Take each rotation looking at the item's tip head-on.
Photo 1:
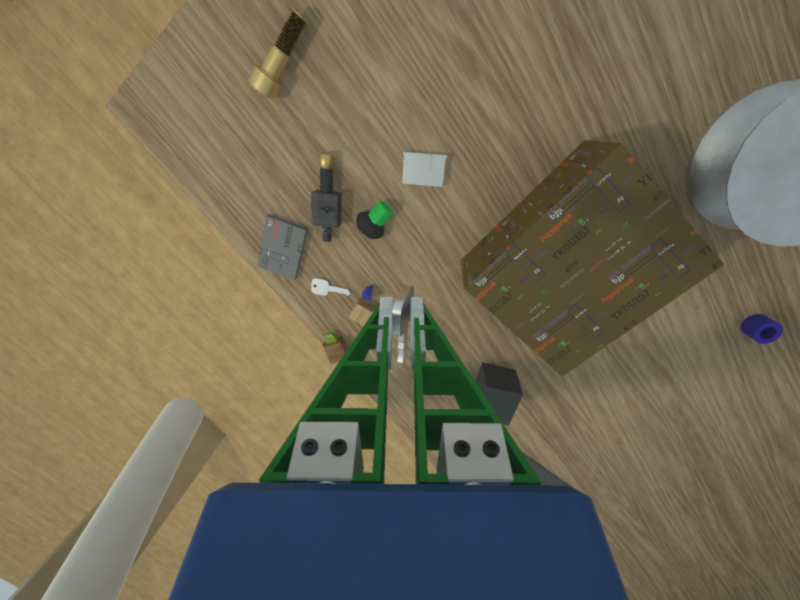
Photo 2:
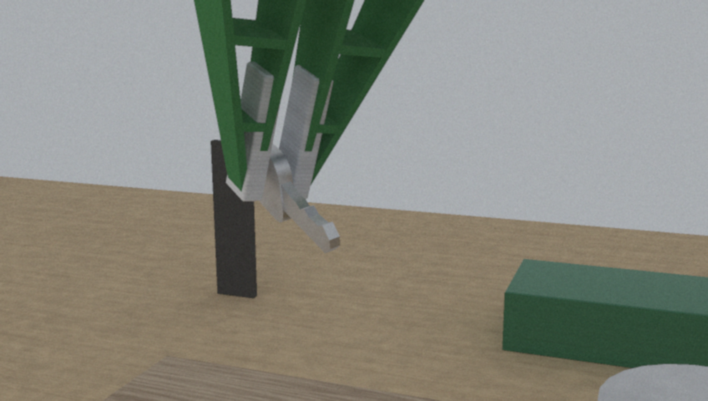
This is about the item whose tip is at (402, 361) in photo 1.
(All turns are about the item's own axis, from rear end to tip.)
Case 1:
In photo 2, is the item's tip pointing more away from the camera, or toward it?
Toward
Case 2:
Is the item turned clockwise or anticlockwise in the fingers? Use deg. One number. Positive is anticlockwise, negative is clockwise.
19
